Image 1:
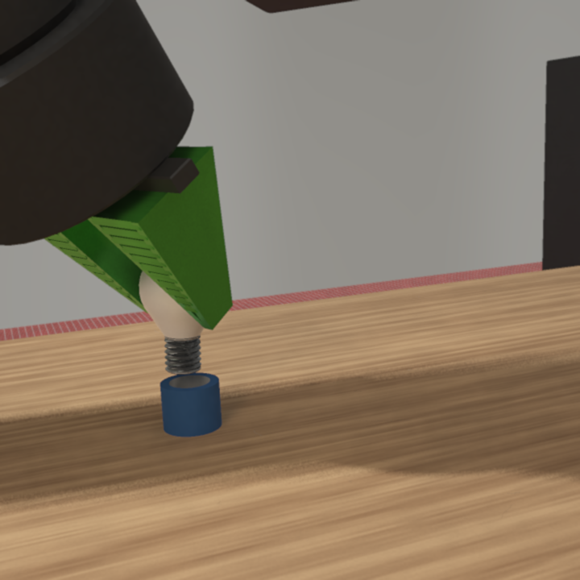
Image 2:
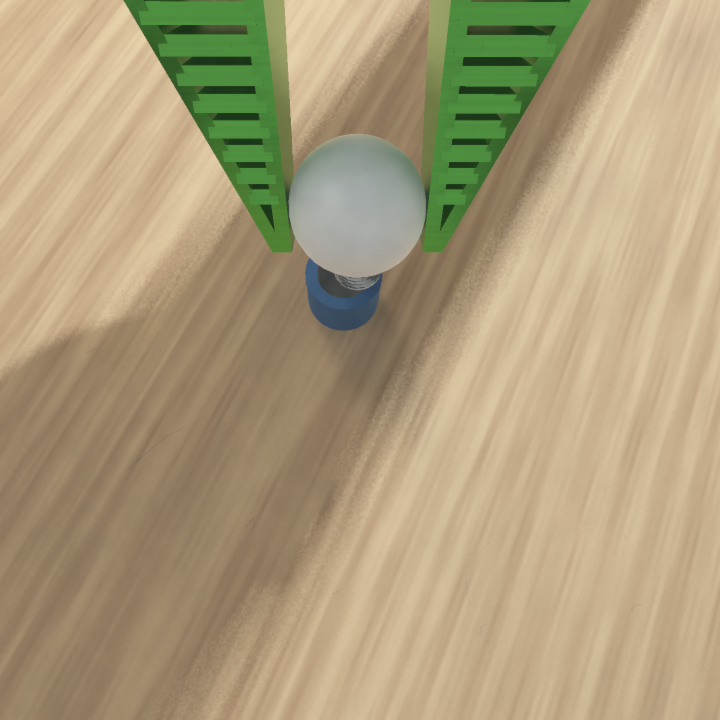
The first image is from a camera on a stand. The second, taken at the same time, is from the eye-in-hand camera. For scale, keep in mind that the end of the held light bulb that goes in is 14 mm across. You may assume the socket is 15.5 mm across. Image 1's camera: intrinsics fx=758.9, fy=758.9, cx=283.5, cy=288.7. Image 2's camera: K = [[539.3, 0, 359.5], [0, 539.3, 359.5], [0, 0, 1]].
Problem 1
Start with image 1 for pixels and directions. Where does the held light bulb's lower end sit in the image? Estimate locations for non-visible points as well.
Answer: [183, 369]

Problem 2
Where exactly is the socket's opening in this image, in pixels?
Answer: [189, 381]

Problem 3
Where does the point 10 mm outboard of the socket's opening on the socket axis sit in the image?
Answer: [187, 356]

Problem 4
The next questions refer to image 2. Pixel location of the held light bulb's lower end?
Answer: [357, 268]

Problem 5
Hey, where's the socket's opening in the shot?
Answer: [343, 273]

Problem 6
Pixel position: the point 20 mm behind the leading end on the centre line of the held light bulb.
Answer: [357, 234]

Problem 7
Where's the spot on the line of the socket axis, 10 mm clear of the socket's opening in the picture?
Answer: [344, 257]

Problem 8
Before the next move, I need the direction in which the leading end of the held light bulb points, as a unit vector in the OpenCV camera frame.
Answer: [0.00, 0.26, 0.97]

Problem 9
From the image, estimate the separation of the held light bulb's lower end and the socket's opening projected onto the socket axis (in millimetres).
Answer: 4

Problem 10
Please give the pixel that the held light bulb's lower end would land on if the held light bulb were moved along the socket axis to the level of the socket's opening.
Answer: [356, 274]

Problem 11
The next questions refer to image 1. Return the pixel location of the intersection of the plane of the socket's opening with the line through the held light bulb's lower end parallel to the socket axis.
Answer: [184, 379]

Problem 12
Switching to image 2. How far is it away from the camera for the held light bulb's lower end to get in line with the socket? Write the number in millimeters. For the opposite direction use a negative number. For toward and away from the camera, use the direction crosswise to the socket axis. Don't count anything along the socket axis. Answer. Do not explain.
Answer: 0

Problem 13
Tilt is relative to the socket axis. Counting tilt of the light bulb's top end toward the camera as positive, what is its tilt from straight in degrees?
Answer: 2°

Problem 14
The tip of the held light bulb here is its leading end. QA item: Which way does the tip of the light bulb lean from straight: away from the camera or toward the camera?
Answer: The tip leans 2° away from the camera.

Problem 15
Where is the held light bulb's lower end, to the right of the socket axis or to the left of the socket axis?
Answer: right

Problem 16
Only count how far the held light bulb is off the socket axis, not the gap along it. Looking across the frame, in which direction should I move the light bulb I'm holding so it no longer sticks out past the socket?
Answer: To the left.

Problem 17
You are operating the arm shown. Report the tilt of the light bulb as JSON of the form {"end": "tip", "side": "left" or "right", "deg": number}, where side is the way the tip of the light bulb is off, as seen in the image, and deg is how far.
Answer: {"end": "tip", "side": "right", "deg": 2}

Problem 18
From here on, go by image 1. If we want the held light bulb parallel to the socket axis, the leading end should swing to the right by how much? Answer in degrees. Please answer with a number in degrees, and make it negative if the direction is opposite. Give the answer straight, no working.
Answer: 2

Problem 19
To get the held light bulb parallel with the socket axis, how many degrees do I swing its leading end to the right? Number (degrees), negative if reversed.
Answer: 2
